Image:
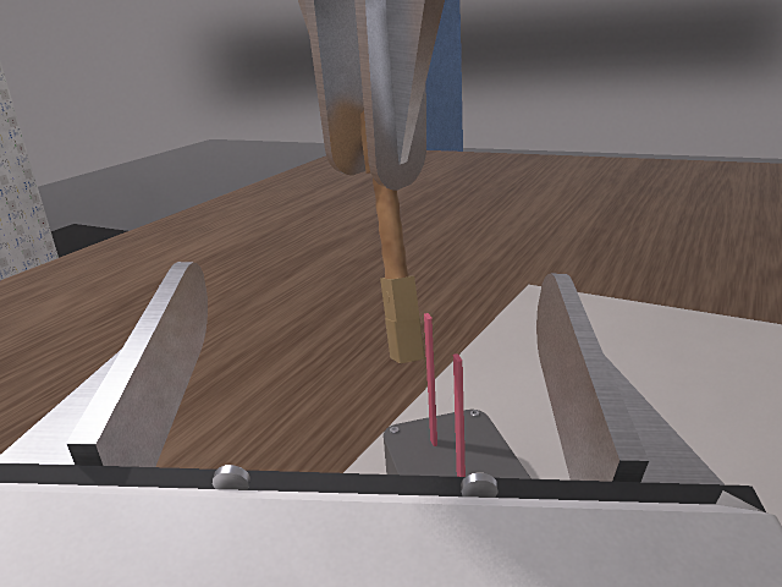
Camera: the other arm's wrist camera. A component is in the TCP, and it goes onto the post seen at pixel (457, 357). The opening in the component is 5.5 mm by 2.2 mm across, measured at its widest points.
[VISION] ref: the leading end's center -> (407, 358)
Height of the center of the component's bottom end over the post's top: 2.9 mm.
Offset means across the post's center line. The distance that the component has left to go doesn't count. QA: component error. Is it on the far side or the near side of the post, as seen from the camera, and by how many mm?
Near side, 5 mm
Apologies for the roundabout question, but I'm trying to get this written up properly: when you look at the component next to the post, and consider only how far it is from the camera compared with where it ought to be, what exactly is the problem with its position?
It's too close to the camera
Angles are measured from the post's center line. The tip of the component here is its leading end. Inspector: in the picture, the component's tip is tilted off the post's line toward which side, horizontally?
Right
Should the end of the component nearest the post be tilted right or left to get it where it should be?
left
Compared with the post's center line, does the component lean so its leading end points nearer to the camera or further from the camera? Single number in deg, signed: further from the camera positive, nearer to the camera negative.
-19
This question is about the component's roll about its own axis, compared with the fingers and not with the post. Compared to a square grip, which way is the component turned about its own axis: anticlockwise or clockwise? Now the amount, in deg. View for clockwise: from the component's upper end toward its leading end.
clockwise, 29 degrees
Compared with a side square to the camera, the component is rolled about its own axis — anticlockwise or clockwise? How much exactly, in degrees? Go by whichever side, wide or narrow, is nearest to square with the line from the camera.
anticlockwise, 15 degrees
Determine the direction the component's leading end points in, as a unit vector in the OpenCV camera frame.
[0.13, 0.99, 0.08]
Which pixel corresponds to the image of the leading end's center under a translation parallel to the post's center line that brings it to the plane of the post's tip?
(407, 366)
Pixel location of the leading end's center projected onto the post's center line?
(457, 349)
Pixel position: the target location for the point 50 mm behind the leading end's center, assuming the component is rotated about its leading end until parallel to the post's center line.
(397, 211)
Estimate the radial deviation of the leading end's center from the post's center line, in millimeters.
17 mm
